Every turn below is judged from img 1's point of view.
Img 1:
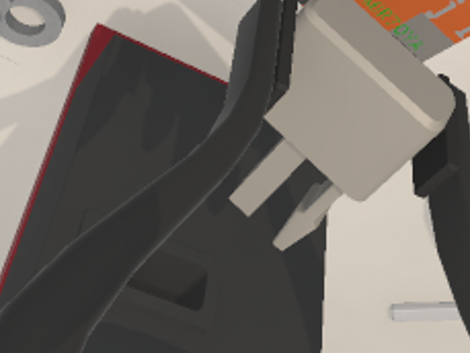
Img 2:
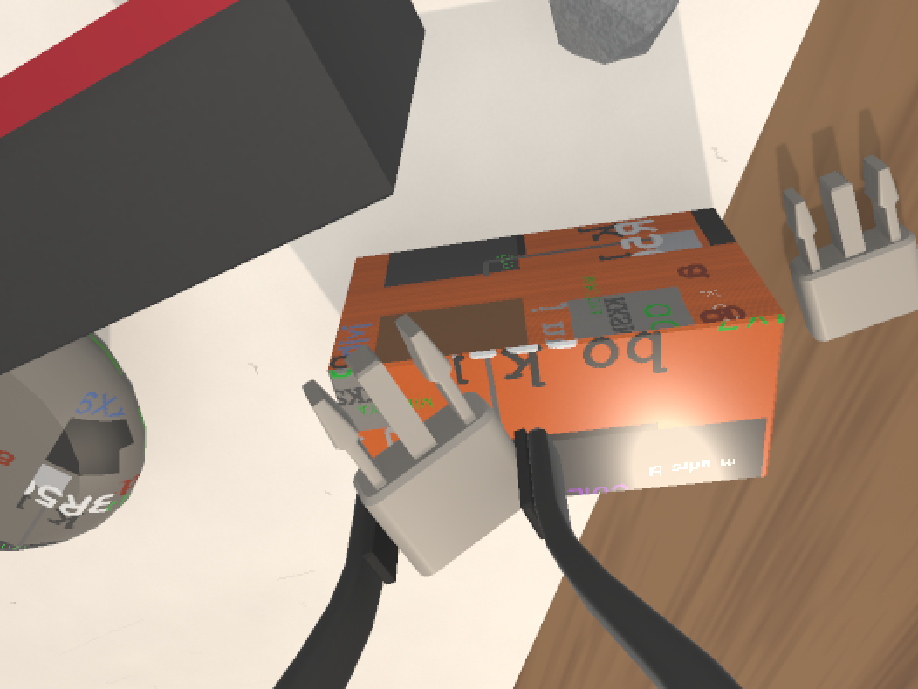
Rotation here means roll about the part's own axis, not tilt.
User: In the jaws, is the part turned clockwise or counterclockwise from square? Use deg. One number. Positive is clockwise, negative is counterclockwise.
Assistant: 26

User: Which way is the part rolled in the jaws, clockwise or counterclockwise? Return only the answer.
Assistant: Clockwise
